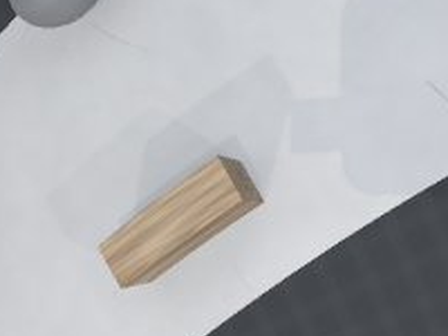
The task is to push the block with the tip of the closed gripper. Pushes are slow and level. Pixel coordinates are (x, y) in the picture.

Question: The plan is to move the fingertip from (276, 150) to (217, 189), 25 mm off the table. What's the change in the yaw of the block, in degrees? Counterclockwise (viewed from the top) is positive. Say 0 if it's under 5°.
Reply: 0
